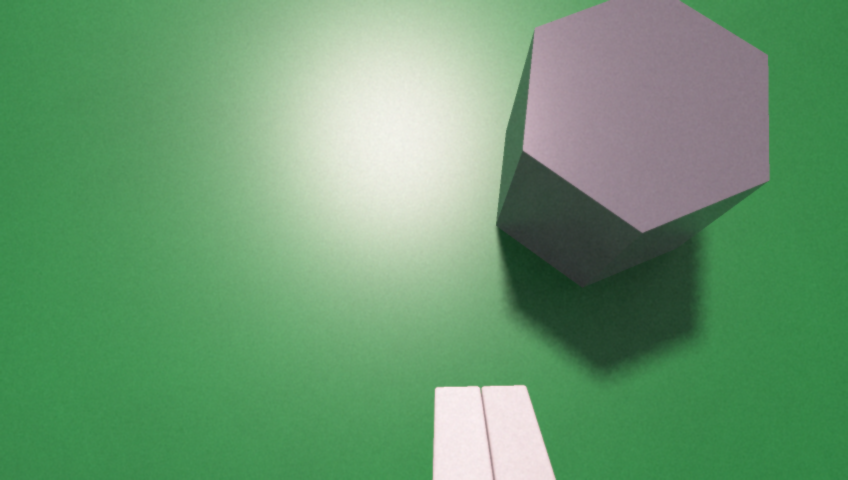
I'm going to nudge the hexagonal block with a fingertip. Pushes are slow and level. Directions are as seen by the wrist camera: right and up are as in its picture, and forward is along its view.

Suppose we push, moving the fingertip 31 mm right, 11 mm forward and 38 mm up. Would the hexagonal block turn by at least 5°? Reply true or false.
true
